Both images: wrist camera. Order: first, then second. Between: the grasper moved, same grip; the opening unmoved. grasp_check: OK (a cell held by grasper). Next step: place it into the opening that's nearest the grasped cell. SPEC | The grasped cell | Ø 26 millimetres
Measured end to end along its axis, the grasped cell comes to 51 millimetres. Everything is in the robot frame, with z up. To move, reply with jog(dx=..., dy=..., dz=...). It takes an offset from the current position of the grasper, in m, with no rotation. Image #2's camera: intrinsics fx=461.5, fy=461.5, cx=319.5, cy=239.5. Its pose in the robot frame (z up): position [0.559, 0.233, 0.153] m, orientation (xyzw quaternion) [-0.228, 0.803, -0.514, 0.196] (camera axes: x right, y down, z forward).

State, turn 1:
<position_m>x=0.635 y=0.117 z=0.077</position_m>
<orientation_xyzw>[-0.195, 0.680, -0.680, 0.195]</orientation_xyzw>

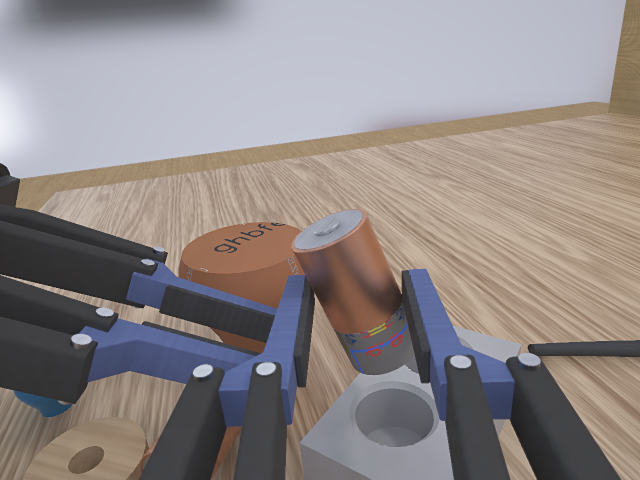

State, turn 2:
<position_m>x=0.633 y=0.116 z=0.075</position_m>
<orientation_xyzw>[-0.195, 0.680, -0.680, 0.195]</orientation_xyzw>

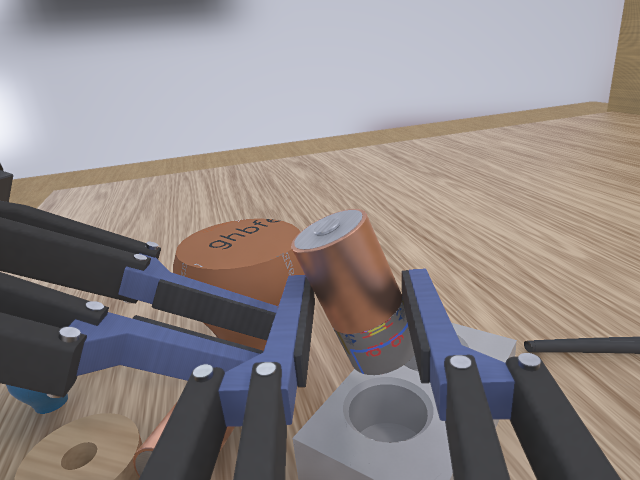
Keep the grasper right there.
jog(dx=0.000, dy=0.000, dz=0.000)

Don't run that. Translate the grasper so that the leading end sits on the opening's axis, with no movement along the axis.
jog(dx=-0.002, dy=0.003, dz=0.000)
